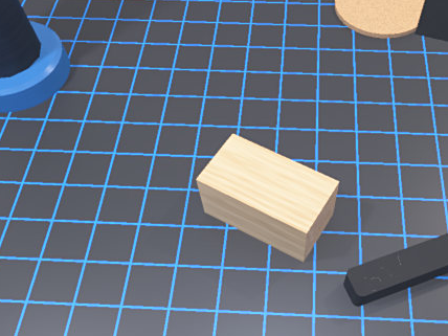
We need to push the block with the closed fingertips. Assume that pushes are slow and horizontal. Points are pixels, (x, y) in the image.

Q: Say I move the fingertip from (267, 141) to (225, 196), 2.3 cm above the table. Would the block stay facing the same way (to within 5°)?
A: No.

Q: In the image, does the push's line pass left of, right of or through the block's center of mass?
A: Left of it

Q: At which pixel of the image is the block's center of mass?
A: (268, 197)

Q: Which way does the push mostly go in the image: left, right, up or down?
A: down
